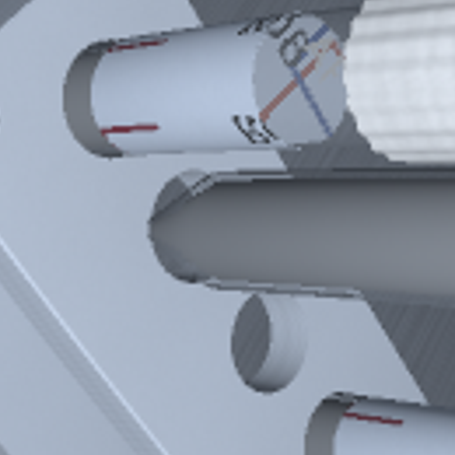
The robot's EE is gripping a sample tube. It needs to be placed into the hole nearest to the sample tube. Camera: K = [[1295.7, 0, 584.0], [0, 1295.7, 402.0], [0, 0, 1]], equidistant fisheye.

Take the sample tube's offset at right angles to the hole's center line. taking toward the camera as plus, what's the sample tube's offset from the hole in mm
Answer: +7 mm

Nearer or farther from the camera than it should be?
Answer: nearer
